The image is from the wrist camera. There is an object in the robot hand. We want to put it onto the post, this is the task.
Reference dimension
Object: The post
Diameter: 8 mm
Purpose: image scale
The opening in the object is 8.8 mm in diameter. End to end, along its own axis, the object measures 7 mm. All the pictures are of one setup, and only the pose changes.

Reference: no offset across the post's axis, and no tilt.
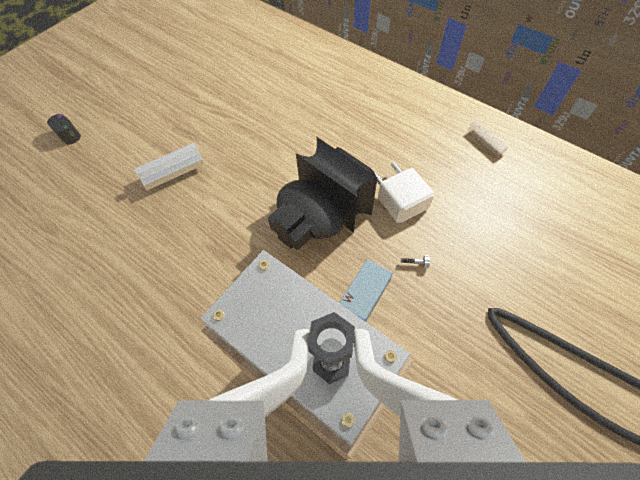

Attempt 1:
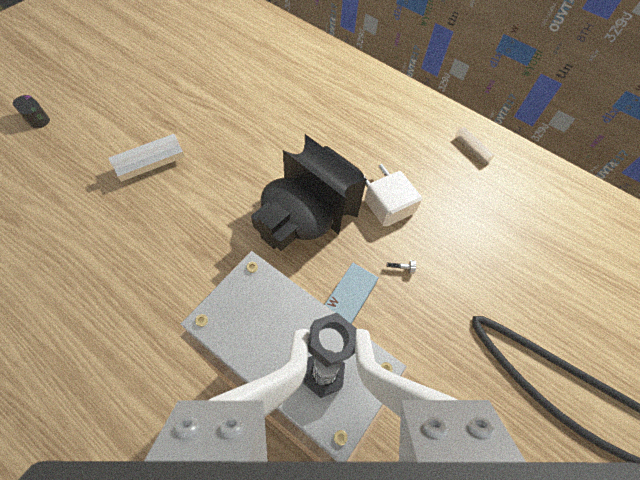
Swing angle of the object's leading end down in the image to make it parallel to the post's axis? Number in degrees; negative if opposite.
0

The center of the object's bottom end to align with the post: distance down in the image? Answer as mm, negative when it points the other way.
5.7

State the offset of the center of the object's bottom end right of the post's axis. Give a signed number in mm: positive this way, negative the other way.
0.5
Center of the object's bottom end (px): (329, 342)
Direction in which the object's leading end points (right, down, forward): [-0.19, 0.47, 0.86]

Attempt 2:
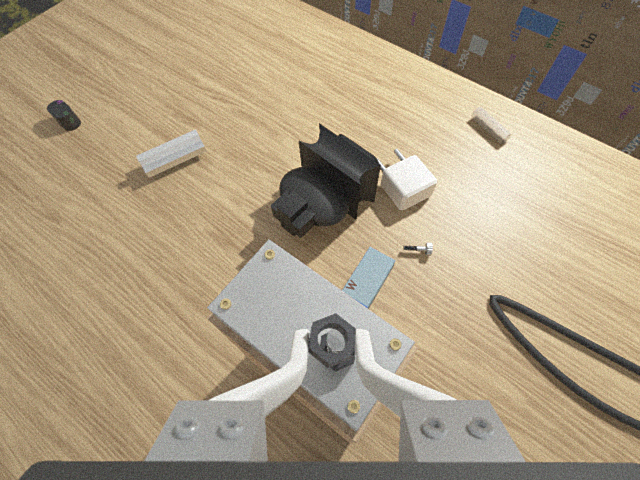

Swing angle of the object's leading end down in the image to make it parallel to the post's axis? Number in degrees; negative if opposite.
0

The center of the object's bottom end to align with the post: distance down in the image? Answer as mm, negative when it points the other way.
-3.4

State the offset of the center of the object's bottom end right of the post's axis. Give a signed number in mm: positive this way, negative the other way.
-2.6
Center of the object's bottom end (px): (330, 343)
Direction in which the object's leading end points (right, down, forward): [-0.09, 0.44, 0.89]

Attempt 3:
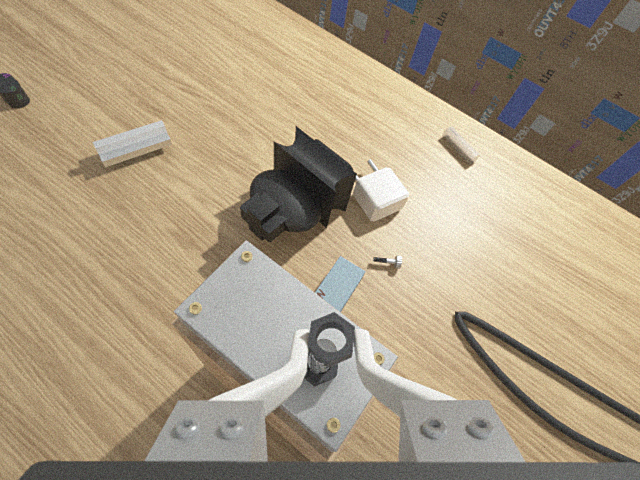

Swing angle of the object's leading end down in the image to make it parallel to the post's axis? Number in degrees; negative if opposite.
-1

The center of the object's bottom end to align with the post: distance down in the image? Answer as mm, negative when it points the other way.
2.3

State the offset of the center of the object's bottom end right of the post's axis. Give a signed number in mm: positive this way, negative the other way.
2.1
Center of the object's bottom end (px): (331, 342)
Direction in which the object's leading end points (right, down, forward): [0.03, 0.48, 0.88]

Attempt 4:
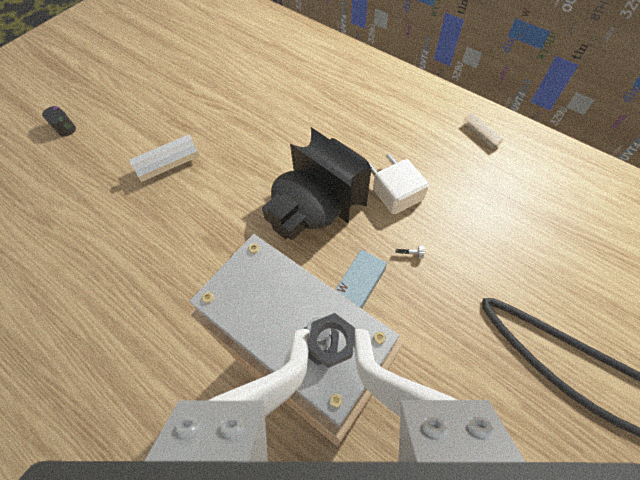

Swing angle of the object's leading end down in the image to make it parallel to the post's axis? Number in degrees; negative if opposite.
2

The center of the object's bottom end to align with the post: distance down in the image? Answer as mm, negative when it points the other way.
-5.9

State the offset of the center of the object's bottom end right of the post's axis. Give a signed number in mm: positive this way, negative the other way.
3.9
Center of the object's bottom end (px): (331, 342)
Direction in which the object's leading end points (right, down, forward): [0.00, 0.45, 0.89]

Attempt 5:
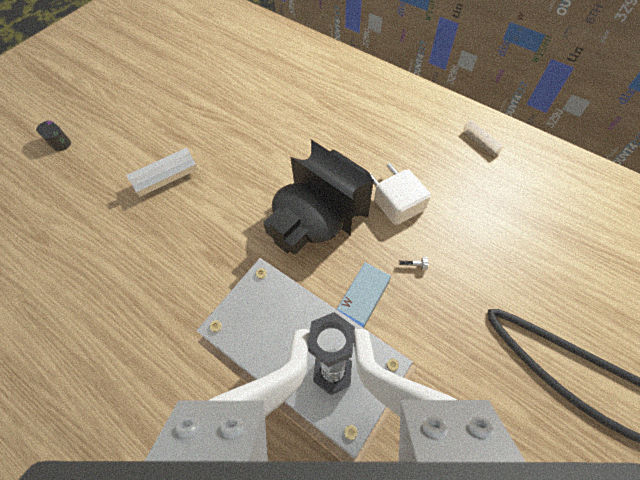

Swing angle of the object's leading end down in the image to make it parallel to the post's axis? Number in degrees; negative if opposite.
0

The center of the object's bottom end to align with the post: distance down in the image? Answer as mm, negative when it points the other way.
3.9

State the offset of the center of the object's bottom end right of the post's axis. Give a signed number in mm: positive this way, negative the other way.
-0.3
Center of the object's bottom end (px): (331, 342)
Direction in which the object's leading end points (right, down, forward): [0.03, 0.48, 0.88]

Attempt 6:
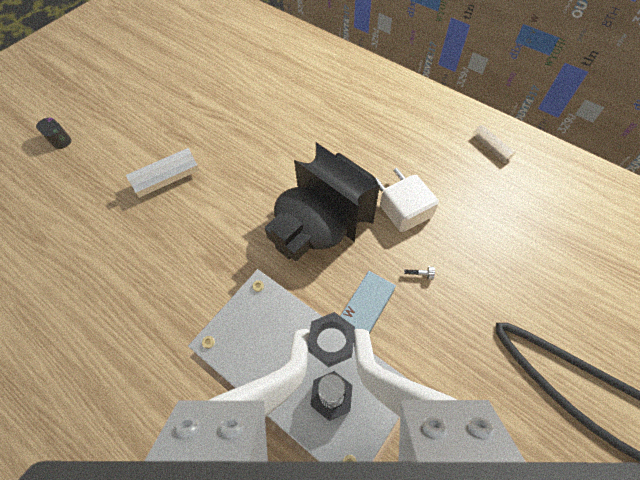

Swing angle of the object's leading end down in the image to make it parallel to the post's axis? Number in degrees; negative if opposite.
0

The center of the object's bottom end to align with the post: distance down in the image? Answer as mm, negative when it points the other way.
12.6

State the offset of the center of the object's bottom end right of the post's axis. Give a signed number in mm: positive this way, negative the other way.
0.2
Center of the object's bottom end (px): (331, 342)
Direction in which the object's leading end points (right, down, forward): [0.03, 0.48, 0.88]

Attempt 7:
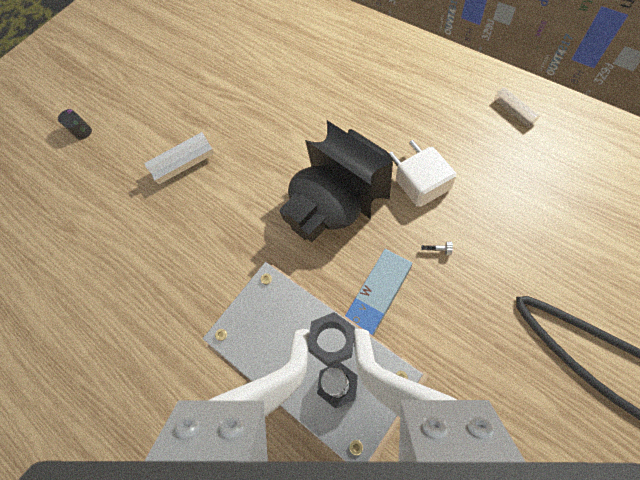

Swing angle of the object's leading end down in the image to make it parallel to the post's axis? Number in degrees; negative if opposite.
-5

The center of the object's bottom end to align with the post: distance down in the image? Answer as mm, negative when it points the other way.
10.6

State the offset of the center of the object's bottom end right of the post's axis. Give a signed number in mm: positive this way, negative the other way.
-0.1
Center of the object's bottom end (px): (331, 342)
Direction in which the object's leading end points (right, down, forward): [0.03, 0.48, 0.88]
